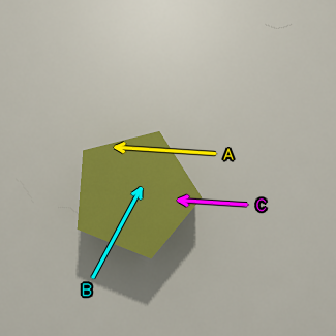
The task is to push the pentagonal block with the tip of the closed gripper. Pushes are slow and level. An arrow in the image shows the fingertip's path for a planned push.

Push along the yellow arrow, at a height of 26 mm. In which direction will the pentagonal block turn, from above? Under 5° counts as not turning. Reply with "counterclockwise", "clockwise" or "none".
counterclockwise
